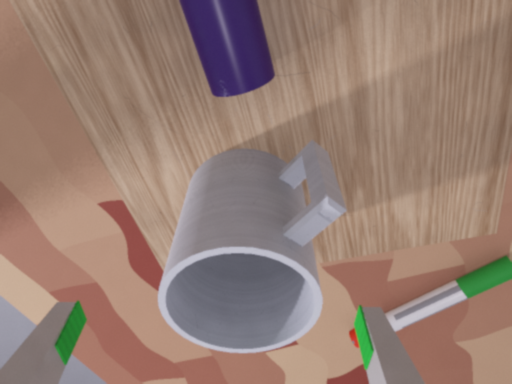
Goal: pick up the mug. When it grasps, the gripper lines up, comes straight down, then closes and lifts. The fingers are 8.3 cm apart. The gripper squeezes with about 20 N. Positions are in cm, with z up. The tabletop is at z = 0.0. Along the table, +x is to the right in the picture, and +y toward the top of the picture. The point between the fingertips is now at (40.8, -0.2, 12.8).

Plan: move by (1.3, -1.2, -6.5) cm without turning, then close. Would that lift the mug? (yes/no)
yes
